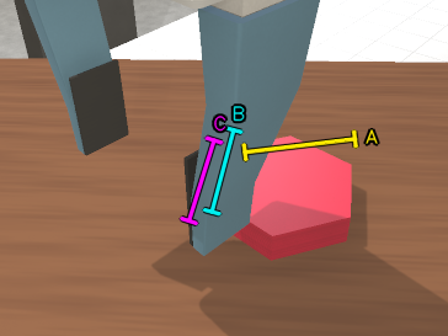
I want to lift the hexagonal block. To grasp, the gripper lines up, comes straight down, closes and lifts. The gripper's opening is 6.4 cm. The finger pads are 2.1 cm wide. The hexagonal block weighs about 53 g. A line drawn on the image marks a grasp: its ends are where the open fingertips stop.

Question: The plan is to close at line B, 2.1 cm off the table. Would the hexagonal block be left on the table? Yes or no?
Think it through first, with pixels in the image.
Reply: Open fingertips: (211, 211) and (233, 130)
Way in: clear.
Between the pads: nothing. They close 0.5 cm short of it.
Answer: Yes
